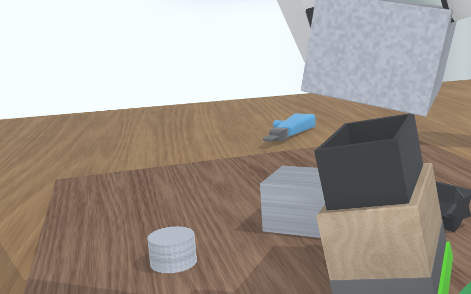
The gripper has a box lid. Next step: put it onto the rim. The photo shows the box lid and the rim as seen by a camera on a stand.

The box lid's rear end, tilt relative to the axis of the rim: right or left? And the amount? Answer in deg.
right, 21 degrees

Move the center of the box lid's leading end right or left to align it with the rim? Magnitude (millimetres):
left, 5.5 mm

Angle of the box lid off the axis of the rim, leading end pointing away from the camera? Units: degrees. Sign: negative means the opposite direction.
4

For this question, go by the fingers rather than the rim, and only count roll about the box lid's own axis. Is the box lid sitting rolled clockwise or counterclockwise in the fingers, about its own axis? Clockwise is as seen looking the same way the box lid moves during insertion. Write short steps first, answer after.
Across its leading end, its midline runs from (325, 79) to (434, 100)
Square in the fingers, that would run from (337, 77) to (424, 103)
So it's rolled about 29° counterclockwise
=> counterclockwise

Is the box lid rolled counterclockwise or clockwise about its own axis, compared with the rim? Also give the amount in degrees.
0 degrees

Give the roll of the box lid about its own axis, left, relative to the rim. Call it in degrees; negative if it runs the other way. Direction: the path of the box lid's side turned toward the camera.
0

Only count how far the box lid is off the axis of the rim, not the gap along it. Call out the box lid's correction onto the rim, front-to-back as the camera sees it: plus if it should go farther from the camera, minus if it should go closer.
+43.2 mm

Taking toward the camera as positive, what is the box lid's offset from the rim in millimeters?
43.2 mm

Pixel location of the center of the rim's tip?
(367, 130)

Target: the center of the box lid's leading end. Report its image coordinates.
(377, 89)

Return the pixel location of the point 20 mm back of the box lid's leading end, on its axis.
(392, 17)

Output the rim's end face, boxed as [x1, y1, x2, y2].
[314, 112, 414, 151]

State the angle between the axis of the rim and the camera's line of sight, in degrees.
79 degrees

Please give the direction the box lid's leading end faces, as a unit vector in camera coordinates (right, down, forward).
[-0.13, 0.94, 0.31]

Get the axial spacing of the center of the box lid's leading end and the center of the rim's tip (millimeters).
19.1 mm

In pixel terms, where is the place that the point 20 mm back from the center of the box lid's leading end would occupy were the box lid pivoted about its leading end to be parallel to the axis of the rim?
(364, 18)
